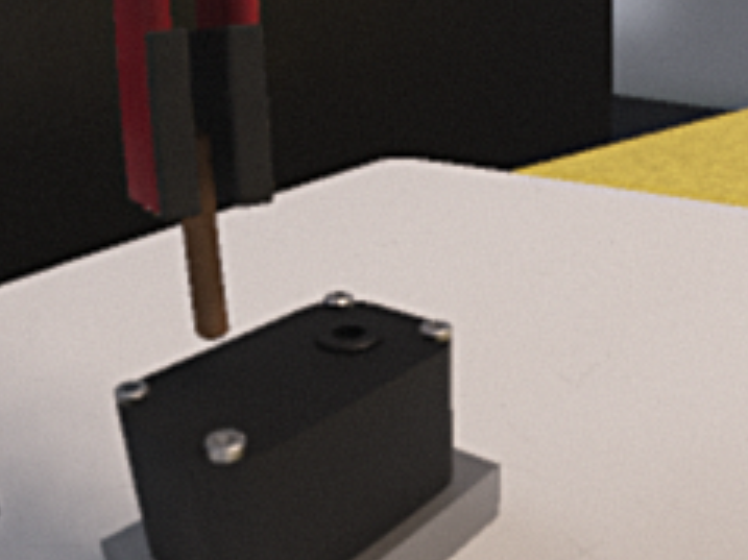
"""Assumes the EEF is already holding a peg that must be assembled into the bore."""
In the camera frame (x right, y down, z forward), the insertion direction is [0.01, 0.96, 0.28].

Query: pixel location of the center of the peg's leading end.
(213, 336)

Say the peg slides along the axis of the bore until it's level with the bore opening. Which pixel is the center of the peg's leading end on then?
(217, 366)

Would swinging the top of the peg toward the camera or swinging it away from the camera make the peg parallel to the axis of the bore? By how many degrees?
6.2° toward

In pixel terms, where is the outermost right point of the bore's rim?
(366, 330)

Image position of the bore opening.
(348, 332)

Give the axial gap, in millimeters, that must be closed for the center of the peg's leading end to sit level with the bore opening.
6.1 mm

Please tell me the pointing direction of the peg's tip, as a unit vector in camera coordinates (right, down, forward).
[0.05, 0.98, 0.18]

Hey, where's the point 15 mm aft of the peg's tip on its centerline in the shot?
(203, 257)

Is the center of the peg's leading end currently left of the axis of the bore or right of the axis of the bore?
Left

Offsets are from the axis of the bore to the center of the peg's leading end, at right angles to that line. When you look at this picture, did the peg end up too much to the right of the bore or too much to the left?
left

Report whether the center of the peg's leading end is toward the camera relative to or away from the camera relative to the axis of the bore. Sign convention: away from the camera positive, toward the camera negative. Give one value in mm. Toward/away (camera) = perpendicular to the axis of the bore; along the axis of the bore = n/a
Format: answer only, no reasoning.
-10.4

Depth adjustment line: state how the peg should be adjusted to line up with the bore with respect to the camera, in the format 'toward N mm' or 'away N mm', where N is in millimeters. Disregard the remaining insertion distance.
away 10.4 mm

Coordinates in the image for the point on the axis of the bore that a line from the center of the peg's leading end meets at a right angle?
(346, 303)
